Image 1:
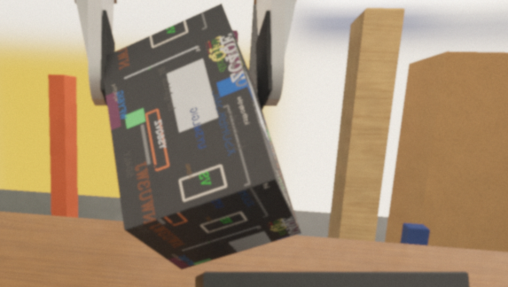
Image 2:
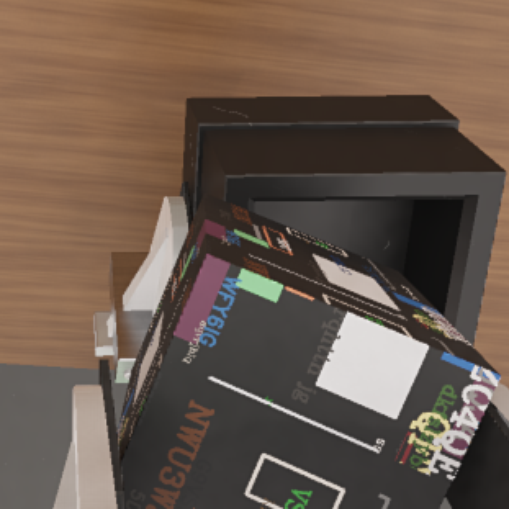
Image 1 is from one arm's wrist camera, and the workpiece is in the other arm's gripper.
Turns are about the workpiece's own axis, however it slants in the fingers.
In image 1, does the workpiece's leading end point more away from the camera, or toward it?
toward
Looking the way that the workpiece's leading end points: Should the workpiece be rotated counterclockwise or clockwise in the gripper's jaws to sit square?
counterclockwise
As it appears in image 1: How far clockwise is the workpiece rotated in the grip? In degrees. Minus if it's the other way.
-22
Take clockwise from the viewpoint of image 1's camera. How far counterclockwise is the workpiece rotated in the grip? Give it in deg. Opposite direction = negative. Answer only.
22
